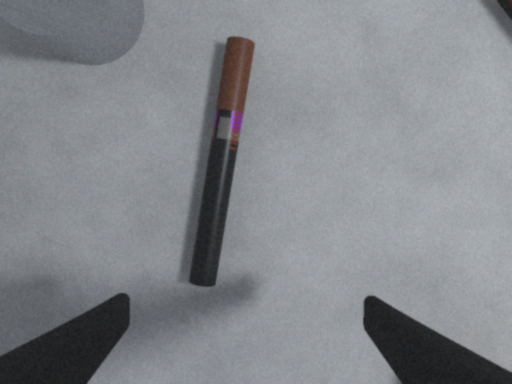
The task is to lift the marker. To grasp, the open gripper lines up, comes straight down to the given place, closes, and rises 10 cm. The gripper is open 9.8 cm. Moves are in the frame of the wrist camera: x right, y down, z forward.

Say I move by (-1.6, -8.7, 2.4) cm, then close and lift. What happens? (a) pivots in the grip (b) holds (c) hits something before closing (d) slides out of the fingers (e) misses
e

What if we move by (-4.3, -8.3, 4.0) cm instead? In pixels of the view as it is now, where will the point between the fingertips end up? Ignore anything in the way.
(166, 129)

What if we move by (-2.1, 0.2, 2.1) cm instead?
(204, 302)

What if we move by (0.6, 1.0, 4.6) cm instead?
(260, 304)

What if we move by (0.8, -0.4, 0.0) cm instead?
(267, 301)

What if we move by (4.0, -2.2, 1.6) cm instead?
(334, 254)

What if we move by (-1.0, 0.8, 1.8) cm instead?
(226, 316)
